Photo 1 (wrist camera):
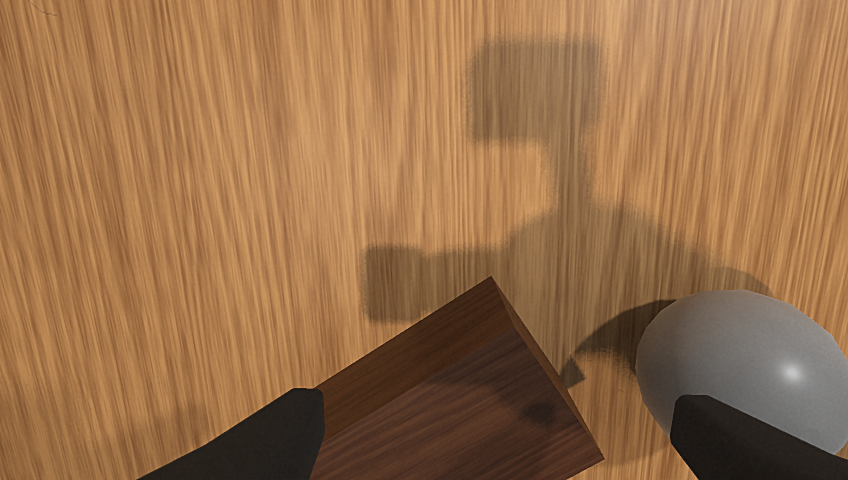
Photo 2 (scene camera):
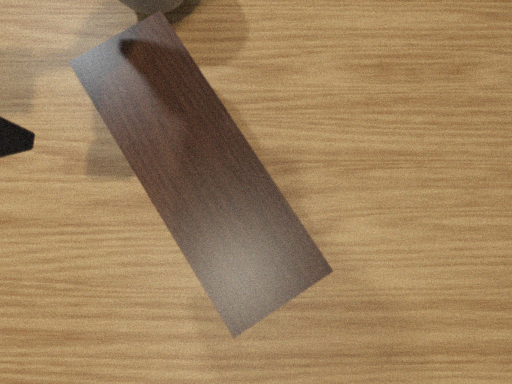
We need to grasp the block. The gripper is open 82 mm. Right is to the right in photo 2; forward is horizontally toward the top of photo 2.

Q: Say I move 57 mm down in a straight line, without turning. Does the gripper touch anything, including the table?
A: No
